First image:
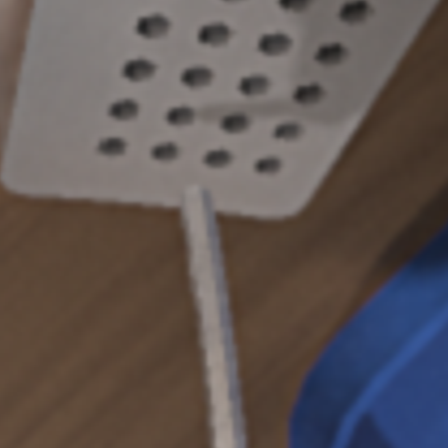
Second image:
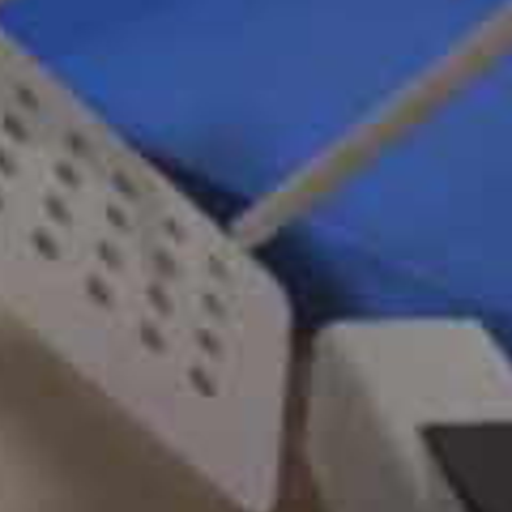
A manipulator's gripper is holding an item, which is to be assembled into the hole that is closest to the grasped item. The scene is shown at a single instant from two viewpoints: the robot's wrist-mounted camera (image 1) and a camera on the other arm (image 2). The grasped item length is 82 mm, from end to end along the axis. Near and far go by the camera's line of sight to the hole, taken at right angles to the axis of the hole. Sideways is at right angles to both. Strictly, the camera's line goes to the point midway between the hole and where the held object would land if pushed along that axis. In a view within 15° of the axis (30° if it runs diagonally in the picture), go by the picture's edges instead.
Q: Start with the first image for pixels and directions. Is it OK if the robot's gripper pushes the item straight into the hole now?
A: Yes. It's lined up and straight, so slide it straight in.
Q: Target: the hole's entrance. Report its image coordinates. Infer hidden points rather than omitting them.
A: (181, 116)
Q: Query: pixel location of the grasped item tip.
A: (195, 193)
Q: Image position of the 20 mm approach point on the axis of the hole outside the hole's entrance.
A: (204, 250)
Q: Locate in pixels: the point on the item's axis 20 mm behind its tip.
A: (216, 342)
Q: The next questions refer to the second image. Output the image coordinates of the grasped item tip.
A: (241, 237)
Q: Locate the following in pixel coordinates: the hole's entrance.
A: (160, 299)
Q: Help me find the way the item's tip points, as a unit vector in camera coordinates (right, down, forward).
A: [-0.64, 0.59, 0.49]
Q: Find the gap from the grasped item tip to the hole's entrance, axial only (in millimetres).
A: 11.9
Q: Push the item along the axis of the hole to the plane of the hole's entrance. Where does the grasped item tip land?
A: (160, 299)
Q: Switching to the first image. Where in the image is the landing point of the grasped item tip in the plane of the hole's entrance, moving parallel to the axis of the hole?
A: (181, 116)
